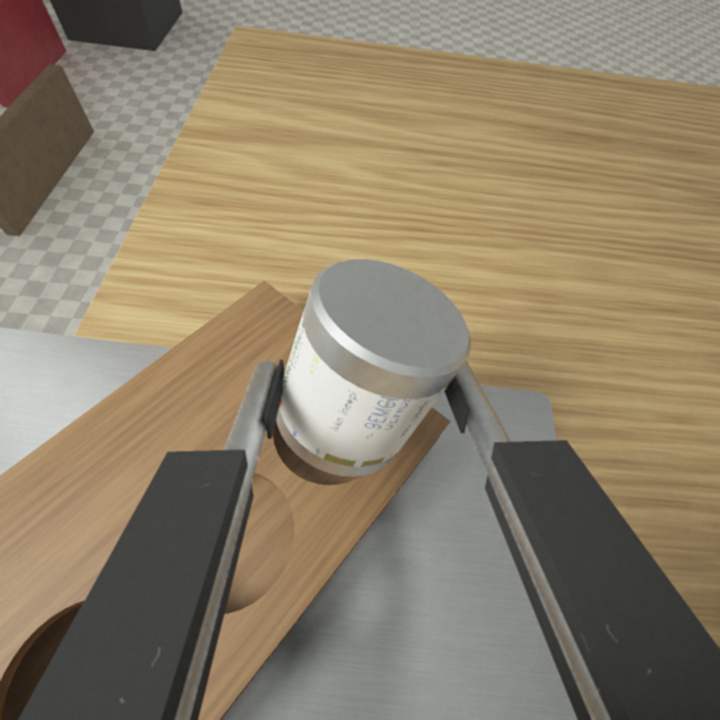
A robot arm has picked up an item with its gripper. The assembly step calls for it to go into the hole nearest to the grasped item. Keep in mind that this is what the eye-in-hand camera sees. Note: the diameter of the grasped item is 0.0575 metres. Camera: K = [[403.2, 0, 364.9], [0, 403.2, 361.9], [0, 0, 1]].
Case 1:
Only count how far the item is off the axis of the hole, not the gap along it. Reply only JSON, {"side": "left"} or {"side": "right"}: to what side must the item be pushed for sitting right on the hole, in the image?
{"side": "left"}
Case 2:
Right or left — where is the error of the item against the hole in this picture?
Right
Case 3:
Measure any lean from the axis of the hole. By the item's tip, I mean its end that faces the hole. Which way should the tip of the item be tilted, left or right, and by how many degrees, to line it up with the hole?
Right, 15 degrees
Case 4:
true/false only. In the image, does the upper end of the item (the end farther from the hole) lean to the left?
false
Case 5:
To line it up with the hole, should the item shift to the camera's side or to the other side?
the other side
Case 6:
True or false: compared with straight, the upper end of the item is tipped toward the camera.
False
